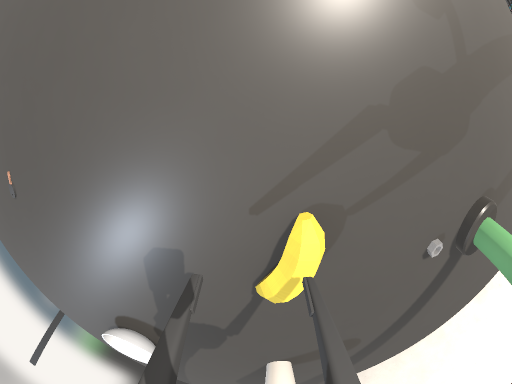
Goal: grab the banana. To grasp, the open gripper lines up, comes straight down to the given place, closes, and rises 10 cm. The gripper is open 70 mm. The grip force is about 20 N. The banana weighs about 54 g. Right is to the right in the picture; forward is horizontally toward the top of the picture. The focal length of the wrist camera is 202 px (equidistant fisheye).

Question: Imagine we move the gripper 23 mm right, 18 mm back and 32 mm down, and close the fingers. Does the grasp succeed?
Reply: Yes.

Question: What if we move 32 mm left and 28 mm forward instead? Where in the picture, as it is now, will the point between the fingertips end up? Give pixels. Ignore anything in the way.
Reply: [200, 248]

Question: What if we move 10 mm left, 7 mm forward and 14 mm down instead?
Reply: [238, 259]
